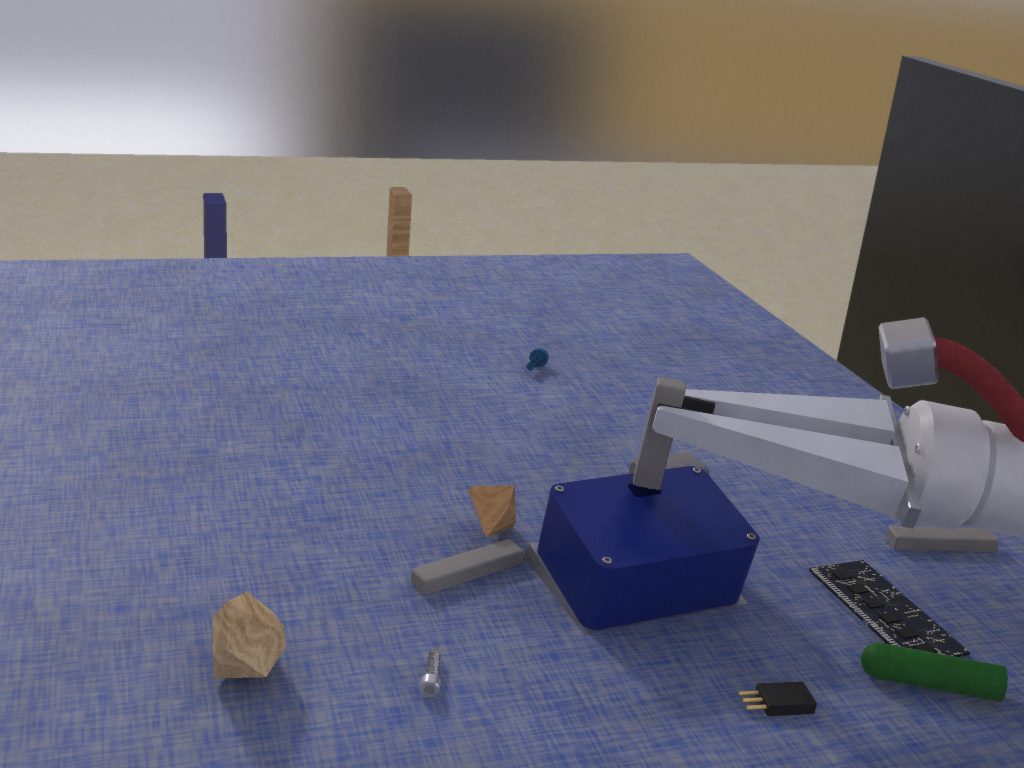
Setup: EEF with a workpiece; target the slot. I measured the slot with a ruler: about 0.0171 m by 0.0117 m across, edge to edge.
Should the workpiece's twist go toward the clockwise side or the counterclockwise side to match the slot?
counterclockwise
